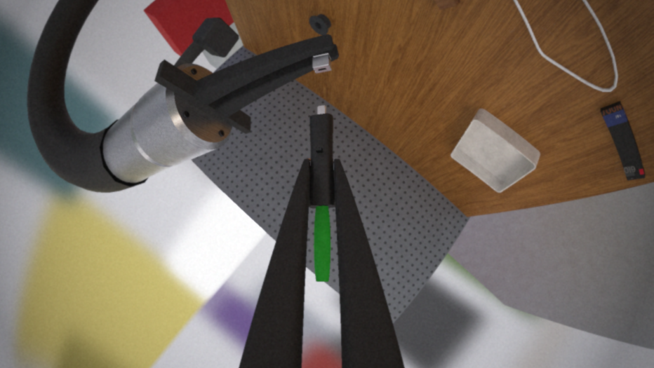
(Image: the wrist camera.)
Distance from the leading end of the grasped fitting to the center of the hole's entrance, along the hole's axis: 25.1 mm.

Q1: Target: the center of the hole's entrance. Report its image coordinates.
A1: [322, 69]

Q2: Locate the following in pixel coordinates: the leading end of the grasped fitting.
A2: [321, 106]

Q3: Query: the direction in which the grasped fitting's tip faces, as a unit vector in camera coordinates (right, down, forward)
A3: [0.00, -0.96, 0.27]

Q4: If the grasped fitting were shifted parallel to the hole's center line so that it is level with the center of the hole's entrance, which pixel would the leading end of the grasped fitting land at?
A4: [321, 66]

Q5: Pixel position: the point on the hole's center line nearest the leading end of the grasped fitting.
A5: [322, 108]

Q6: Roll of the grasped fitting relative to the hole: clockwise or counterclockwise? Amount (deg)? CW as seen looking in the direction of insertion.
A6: Hard to tell from this view: somewhere between 39° clockwise and 8° counterclockwise. I'd look again from closer, or from another side.

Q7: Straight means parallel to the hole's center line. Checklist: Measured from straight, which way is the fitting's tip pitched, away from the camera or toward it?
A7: The tip is pitched 2° away from the camera.

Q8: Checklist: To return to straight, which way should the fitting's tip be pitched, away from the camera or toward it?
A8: The tip should be pitched 2° toward the camera.

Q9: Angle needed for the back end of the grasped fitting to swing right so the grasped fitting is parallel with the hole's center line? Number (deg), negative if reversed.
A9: 0

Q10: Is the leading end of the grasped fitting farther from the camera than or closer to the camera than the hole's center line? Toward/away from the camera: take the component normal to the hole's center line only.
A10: Closer

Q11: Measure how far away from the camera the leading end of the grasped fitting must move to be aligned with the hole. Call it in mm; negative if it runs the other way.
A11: 2.0

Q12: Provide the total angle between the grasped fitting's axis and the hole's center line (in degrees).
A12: 2°
